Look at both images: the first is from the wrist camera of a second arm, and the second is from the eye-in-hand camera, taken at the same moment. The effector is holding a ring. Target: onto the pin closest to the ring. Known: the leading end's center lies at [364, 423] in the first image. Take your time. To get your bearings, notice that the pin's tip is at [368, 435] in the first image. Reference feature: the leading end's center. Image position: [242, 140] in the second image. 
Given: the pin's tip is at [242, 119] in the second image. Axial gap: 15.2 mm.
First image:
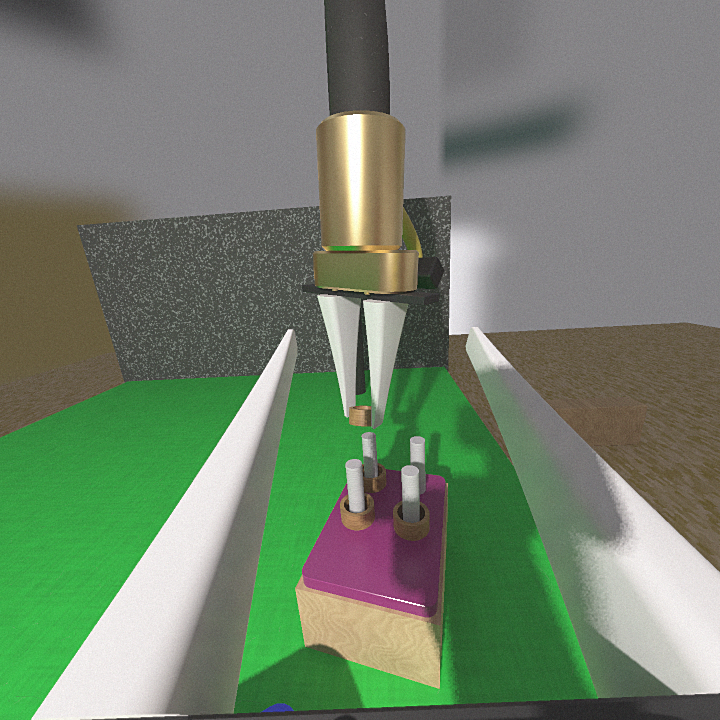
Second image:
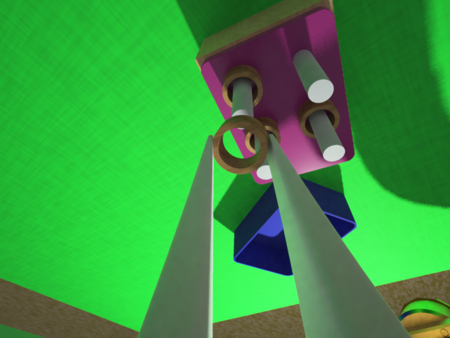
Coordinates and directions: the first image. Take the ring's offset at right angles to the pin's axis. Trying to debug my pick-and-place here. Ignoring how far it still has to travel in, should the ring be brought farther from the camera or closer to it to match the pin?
Farther
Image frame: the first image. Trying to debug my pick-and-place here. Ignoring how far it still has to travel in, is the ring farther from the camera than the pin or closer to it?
Closer
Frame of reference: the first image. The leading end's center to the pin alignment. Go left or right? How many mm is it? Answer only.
Right, 3 mm
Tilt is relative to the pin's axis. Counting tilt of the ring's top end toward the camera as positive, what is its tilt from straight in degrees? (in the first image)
-17°
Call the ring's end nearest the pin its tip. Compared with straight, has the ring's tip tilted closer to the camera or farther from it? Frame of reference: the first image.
Closer to the camera.
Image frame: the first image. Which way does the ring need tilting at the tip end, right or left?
Right
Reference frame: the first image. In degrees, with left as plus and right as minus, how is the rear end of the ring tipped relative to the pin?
-5°
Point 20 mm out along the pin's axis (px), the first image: [367, 416]
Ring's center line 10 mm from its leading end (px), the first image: [364, 412]
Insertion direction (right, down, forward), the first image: [0.06, 0.95, 0.29]
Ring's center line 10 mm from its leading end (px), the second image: [240, 146]
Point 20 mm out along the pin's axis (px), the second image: [242, 138]
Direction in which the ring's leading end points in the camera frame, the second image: [0.18, -0.41, 0.89]
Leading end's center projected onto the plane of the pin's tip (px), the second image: [242, 126]
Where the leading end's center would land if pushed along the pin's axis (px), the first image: [365, 437]
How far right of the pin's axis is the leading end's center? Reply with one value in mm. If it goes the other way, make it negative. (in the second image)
0
